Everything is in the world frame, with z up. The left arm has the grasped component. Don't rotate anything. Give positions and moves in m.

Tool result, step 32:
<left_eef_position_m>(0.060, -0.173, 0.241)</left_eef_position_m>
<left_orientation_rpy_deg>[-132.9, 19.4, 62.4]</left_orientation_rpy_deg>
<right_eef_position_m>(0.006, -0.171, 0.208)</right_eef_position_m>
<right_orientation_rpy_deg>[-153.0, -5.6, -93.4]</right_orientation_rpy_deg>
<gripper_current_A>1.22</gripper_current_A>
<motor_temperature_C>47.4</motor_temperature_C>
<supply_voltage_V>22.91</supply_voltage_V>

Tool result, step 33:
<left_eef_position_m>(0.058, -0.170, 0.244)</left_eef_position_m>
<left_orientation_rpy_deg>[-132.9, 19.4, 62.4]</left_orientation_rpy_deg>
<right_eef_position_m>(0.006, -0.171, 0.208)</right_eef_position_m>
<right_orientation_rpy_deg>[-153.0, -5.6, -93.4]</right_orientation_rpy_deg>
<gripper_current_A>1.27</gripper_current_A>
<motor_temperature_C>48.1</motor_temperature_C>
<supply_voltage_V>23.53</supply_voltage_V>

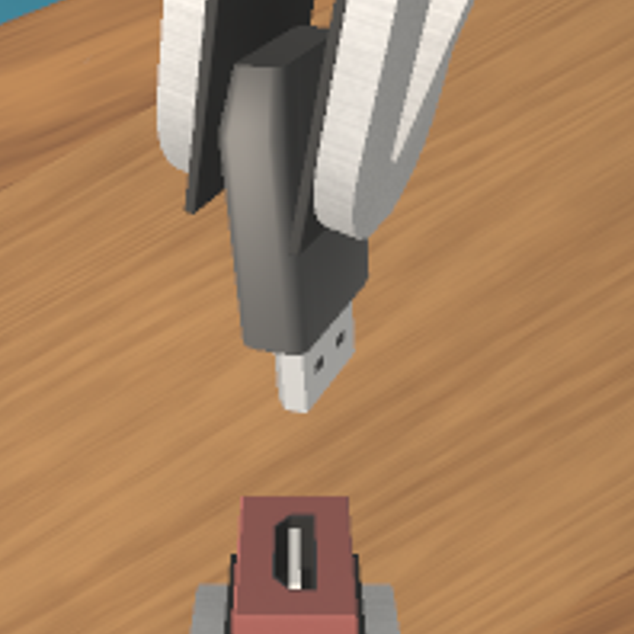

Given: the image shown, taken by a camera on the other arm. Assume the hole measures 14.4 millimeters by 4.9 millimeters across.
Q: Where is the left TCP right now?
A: (0.058, -0.170, 0.244)
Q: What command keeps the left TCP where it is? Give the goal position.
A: (0.058, -0.170, 0.244)
